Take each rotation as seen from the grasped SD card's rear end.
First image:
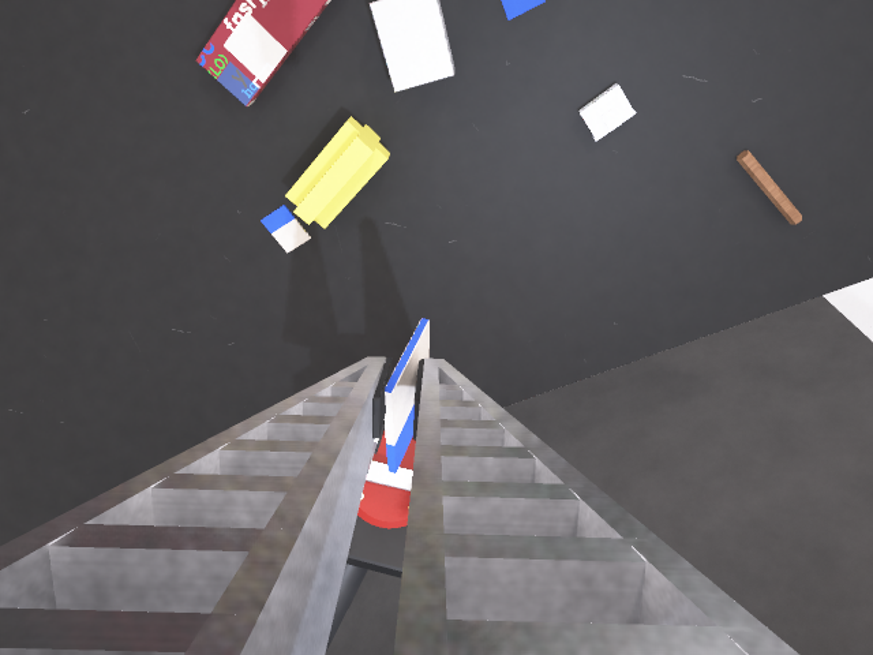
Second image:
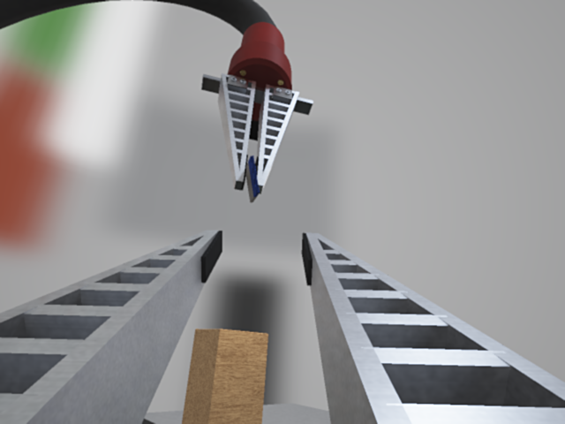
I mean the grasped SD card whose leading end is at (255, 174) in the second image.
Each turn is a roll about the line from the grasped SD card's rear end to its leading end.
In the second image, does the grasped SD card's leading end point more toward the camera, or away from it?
Toward

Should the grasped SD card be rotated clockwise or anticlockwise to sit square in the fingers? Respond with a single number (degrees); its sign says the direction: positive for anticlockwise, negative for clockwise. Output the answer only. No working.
18

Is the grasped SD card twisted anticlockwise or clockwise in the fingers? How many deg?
18° clockwise
